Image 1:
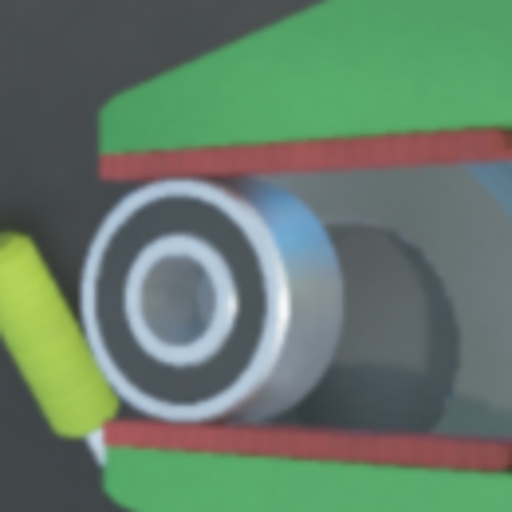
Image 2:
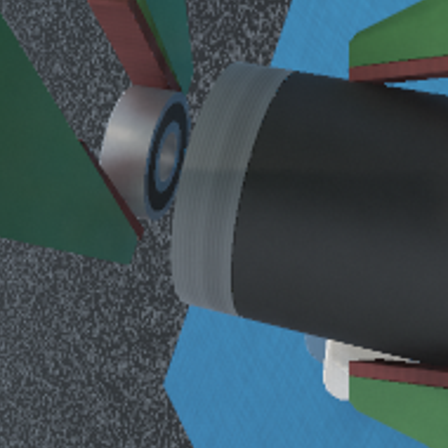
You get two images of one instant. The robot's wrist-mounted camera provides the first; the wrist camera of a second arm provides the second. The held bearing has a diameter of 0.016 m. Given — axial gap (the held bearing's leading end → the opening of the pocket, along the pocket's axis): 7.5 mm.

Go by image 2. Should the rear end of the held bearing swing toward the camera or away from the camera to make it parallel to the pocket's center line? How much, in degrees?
Away, 0.5 degrees
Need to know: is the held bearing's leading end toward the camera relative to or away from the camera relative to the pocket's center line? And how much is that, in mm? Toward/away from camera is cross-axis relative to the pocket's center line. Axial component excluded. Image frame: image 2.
Away, 3.4 mm
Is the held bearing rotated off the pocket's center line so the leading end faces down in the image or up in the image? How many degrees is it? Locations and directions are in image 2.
Up, 0.4 degrees
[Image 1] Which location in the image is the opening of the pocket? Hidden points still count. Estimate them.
(341, 343)
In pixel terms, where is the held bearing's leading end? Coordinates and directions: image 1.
(235, 298)
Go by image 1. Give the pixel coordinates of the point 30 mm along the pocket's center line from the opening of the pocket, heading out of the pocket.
(24, 351)
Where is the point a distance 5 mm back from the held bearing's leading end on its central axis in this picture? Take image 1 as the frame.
(185, 300)
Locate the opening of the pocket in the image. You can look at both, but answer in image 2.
(216, 184)
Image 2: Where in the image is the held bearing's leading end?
(167, 157)
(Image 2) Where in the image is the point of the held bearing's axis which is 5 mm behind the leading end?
(129, 149)
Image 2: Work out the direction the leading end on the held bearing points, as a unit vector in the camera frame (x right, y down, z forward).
[0.87, 0.21, -0.45]
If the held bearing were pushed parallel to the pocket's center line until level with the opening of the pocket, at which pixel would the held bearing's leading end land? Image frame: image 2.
(227, 168)
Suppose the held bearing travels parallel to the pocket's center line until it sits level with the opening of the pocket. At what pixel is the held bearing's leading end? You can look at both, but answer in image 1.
(308, 298)
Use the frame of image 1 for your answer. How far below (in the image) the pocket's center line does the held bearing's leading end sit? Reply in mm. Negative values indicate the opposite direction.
-3.1
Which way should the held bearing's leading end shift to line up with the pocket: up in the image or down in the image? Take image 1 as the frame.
Down
